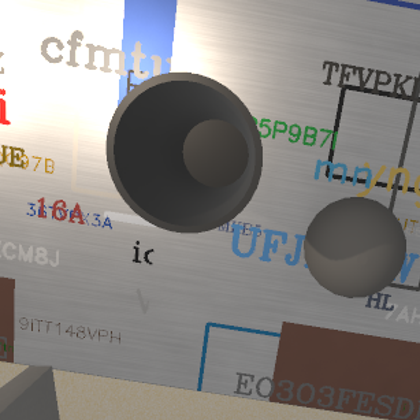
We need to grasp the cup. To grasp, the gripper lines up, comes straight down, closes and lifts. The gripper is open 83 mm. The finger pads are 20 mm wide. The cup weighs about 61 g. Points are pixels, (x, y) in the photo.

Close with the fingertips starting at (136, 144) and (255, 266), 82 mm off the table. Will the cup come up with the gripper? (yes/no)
no
